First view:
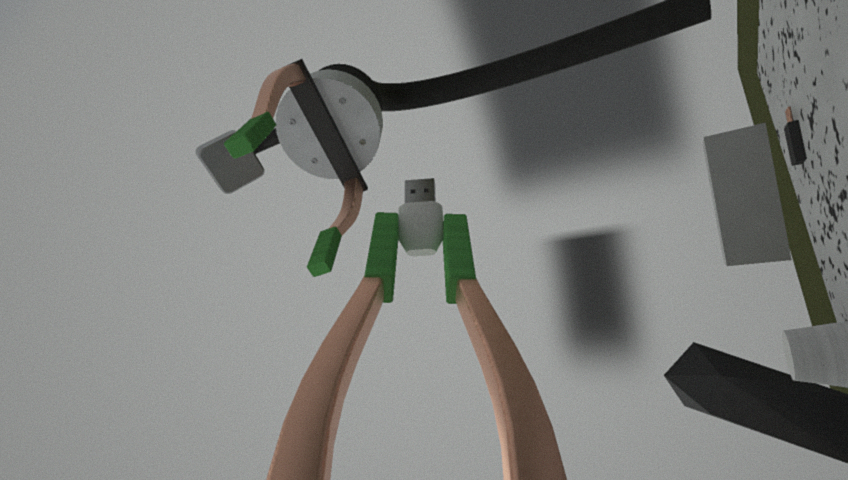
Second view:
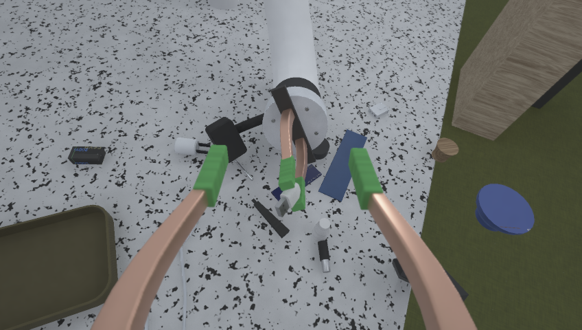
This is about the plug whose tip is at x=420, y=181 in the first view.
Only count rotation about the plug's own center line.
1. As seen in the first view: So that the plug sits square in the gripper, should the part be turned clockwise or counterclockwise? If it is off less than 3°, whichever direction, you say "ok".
clockwise
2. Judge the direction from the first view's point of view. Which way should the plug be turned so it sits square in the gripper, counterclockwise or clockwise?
clockwise
